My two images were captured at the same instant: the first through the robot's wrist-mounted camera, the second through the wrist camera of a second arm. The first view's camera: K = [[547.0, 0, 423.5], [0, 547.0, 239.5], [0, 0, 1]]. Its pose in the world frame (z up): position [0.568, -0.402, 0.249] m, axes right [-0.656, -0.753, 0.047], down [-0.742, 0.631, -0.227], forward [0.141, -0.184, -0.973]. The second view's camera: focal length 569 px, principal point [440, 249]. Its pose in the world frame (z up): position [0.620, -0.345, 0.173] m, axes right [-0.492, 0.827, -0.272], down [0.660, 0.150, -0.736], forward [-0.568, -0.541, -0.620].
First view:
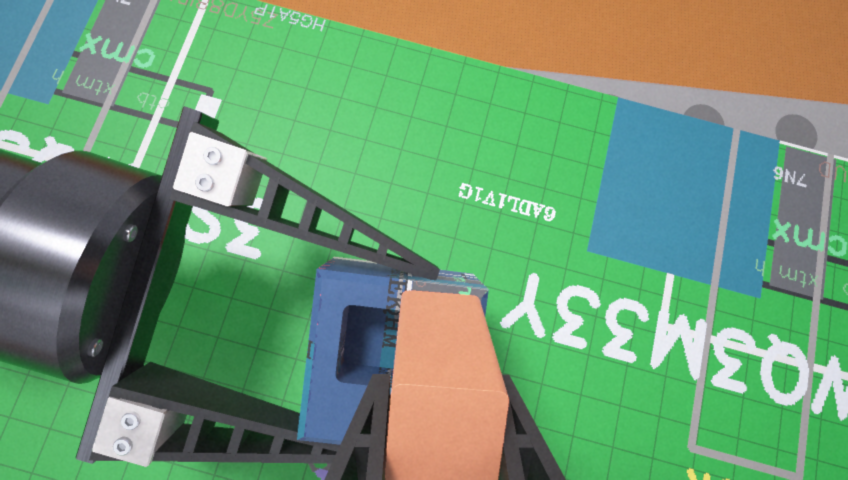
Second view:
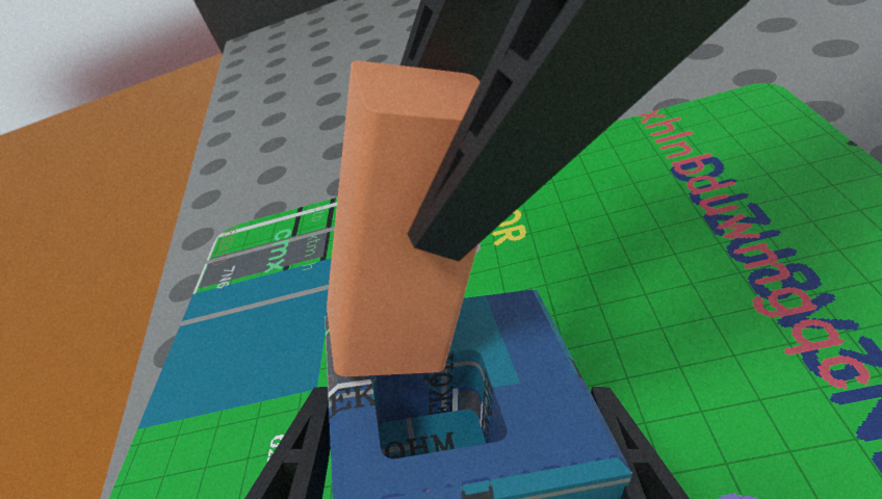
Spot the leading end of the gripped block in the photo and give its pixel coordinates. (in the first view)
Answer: [437, 329]
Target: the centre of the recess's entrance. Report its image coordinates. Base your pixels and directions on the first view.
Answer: [378, 347]
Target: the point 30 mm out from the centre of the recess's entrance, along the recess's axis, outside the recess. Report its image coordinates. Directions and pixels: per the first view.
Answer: [372, 379]
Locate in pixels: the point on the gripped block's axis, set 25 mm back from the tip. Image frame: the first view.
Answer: [440, 369]
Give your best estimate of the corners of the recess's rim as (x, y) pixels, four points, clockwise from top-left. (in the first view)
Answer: [343, 303], [423, 313], [413, 390], [334, 381]
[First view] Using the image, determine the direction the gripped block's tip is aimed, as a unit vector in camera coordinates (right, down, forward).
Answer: [0.00, -0.24, 0.97]
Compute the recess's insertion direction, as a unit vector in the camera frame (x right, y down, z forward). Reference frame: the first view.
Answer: [-0.03, -0.06, 1.00]
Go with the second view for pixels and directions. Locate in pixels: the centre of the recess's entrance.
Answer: [435, 398]
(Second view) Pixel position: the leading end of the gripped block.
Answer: [383, 334]
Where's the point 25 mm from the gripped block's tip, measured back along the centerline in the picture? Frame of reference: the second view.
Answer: [401, 239]
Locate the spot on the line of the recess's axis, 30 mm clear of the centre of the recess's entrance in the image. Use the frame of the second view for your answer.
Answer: [435, 280]
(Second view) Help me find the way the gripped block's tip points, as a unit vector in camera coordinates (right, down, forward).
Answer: [-0.19, 0.82, 0.55]
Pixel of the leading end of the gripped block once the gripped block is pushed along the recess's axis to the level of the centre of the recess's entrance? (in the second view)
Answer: [384, 344]
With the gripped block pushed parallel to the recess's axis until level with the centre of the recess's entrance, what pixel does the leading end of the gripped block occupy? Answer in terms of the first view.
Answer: [437, 327]
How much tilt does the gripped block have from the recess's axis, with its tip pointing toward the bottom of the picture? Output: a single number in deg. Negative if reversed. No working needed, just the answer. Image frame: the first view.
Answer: -11
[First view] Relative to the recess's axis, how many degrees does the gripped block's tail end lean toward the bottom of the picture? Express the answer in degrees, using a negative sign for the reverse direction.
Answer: 11
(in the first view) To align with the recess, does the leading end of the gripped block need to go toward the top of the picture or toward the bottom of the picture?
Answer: down
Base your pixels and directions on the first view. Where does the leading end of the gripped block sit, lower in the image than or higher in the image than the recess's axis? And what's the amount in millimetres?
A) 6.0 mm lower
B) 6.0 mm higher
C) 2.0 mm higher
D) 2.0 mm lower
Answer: B
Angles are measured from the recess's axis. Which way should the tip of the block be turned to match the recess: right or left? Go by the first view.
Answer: Left
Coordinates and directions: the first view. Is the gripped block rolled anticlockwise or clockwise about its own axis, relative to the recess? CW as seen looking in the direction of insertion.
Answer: anticlockwise
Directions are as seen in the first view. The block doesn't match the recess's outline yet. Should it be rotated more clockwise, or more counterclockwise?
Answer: It should be rotated more clockwise.
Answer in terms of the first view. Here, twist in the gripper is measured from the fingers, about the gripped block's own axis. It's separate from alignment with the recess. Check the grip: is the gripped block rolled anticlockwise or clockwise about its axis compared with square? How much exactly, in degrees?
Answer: 5° clockwise
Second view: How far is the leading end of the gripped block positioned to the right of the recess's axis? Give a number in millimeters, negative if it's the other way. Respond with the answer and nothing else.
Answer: -10.1
